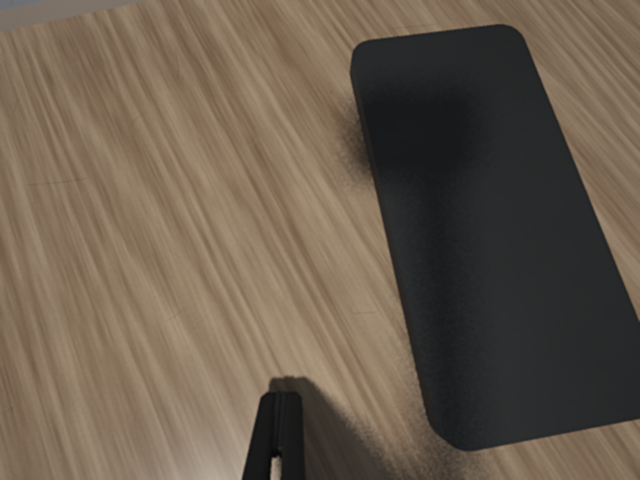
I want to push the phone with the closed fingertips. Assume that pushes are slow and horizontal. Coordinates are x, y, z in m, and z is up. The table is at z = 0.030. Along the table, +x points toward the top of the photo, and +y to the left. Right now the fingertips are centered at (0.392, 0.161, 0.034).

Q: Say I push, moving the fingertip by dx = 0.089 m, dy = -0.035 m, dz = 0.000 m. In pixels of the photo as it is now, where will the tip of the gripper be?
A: (385, 129)

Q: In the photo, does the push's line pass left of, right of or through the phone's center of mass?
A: Left of it

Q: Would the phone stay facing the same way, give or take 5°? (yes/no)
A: no
